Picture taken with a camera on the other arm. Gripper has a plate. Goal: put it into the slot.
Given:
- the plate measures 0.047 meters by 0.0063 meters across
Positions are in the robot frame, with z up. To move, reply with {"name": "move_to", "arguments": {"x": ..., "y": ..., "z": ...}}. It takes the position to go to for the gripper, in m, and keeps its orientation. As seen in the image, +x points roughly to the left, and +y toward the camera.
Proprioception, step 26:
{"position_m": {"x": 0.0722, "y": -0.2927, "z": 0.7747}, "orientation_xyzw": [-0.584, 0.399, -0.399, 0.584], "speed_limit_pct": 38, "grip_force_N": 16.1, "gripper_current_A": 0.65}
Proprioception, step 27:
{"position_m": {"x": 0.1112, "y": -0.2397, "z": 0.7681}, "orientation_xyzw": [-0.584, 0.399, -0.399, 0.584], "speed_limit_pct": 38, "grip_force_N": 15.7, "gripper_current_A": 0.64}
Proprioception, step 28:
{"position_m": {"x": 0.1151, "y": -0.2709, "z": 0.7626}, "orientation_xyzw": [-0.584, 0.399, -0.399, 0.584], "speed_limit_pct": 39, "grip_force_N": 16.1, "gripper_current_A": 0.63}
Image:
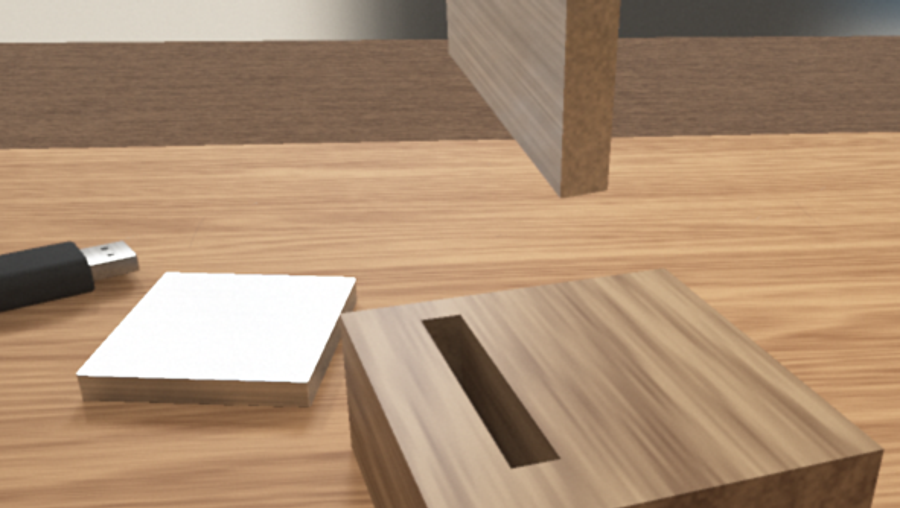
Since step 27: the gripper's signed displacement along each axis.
{"x": 0.0039, "y": -0.0312, "z": -0.0055}
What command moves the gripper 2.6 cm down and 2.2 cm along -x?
{"name": "move_to", "arguments": {"x": 0.0931, "y": -0.2709, "z": 0.7366}}
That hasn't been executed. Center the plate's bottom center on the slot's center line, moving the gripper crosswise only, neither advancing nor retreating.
{"name": "move_to", "arguments": {"x": 0.1204, "y": -0.2686, "z": 0.7626}}
